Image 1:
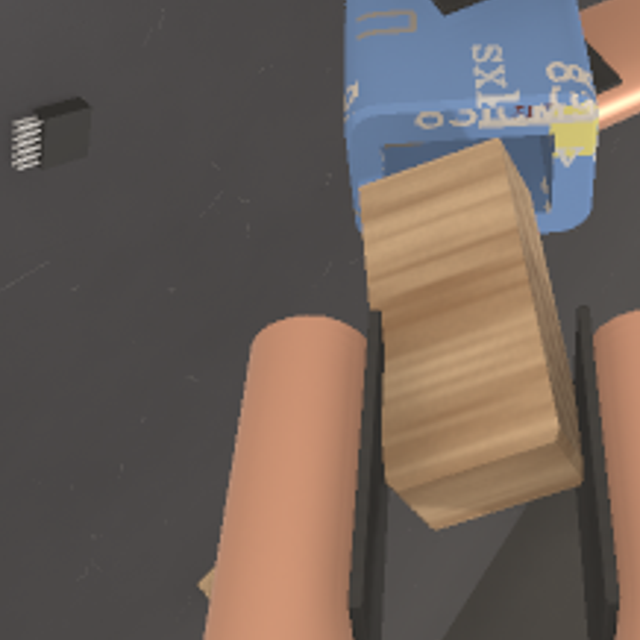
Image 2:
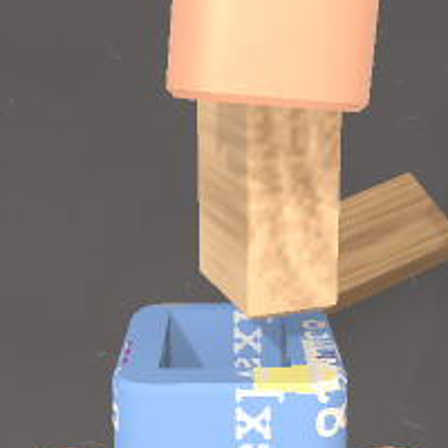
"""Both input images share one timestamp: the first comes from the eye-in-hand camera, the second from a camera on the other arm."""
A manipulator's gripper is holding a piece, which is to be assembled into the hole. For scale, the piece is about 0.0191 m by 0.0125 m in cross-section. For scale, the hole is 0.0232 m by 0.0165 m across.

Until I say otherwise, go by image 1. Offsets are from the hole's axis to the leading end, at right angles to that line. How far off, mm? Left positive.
3.2 mm
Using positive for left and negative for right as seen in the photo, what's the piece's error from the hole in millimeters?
+3.2 mm
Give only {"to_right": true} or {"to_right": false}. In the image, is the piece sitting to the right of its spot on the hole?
{"to_right": false}
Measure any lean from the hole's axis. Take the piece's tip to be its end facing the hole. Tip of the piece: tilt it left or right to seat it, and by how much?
Right by 4°
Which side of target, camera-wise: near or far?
Near.
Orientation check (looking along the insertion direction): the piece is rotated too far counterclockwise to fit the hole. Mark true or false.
True
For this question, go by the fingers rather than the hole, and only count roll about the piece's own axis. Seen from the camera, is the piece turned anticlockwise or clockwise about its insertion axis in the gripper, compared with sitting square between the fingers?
Anticlockwise
